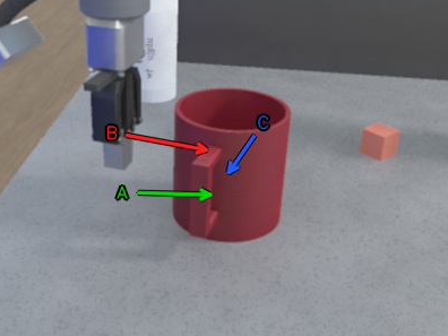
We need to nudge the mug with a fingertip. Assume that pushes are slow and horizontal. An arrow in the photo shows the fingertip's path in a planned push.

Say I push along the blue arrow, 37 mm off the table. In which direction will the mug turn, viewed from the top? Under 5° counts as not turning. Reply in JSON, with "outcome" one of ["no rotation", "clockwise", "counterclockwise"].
{"outcome": "no rotation"}
